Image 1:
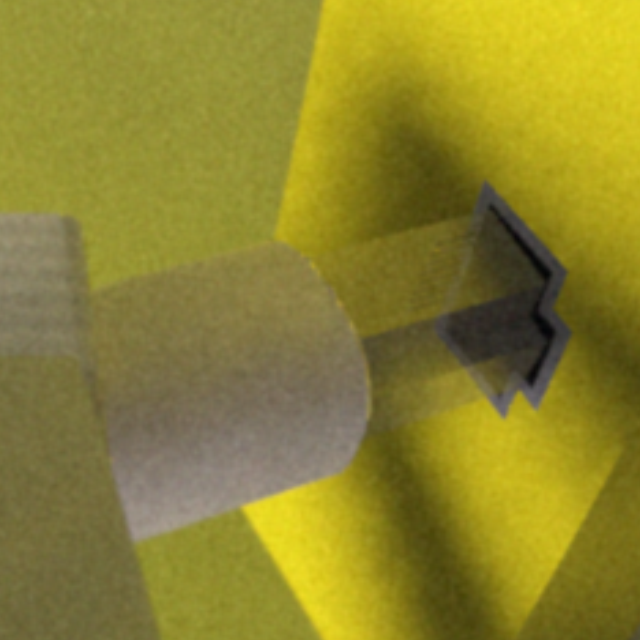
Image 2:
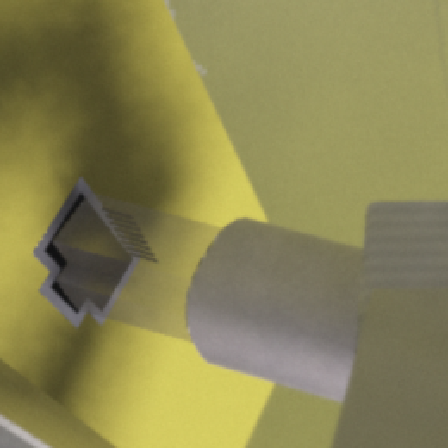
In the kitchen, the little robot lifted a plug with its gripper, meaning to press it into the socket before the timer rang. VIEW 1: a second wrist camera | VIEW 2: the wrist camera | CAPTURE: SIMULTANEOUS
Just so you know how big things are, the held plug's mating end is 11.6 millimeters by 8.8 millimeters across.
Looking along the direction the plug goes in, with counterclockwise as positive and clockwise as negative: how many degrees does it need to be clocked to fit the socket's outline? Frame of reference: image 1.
6.5°
